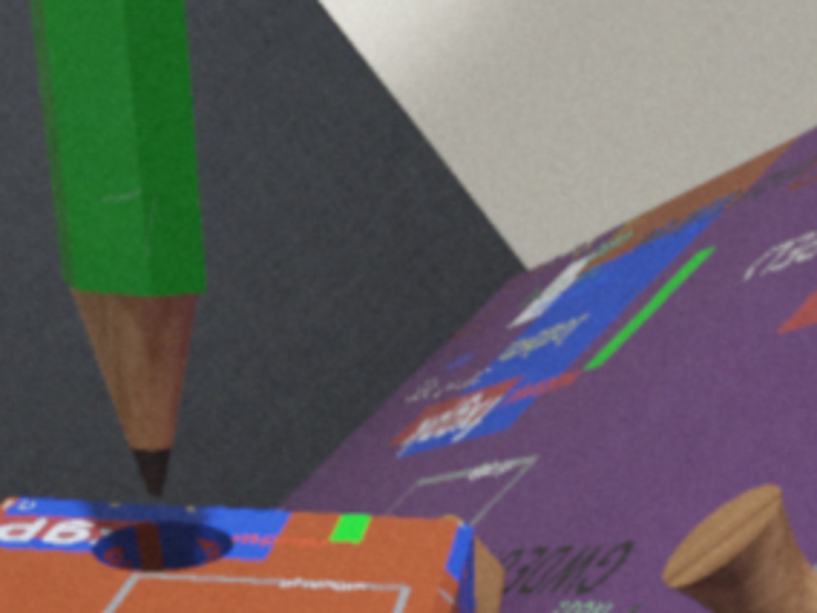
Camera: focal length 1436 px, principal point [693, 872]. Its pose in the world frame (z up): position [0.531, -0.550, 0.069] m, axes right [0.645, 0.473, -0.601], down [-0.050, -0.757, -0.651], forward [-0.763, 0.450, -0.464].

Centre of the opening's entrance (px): [163, 545]
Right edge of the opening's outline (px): [233, 541]
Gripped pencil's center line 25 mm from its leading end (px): [118, 117]
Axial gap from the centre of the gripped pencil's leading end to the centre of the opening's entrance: 4.0 mm
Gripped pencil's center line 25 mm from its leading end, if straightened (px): [98, 119]
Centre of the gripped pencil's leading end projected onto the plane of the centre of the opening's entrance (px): [163, 545]
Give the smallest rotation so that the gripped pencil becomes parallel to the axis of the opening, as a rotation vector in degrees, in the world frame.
[4, 1, -3]
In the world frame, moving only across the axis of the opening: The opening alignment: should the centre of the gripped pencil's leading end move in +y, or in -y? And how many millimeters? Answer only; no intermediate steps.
0.0 mm
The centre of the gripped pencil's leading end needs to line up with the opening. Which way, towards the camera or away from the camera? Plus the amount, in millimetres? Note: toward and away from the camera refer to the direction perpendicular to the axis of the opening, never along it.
0.0 mm
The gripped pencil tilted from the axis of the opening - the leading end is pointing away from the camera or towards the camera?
Towards
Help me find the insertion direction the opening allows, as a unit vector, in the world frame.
[-0.51, -0.40, -0.76]
